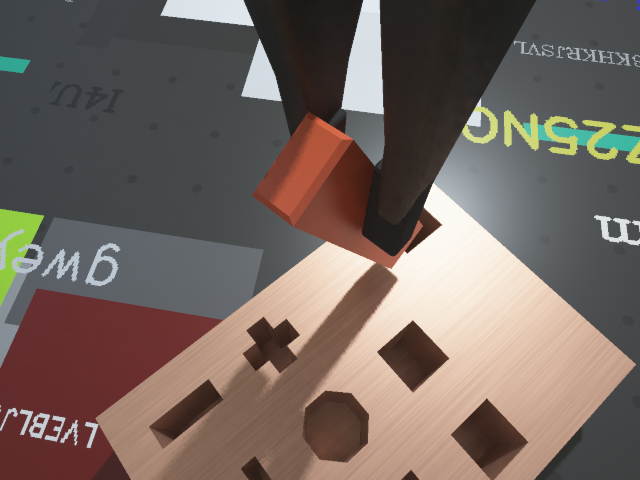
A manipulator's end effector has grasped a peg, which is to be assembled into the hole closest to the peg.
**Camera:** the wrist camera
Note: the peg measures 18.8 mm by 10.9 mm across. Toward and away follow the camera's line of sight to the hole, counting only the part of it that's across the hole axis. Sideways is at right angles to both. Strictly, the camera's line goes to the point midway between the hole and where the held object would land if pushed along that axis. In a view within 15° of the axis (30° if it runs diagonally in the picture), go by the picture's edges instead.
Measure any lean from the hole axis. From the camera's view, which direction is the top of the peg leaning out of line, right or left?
Left
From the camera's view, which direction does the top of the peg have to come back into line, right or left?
Right
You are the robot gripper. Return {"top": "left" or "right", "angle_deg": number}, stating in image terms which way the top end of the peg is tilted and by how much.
{"top": "left", "angle_deg": 13}
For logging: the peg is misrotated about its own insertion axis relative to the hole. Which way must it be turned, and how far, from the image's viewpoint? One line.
clockwise 9 degrees
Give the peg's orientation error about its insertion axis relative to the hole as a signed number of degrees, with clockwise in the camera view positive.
-9°
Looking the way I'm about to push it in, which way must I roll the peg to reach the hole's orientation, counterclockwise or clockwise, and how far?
Clockwise, 9°.
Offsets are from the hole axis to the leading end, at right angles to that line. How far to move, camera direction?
15.4 mm away from the camera.
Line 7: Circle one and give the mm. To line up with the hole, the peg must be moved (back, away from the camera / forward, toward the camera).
Back, away from the camera, 15.4 mm
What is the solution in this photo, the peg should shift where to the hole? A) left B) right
B
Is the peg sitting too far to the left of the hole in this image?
Yes
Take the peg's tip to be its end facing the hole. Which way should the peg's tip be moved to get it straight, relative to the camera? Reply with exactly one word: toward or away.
toward
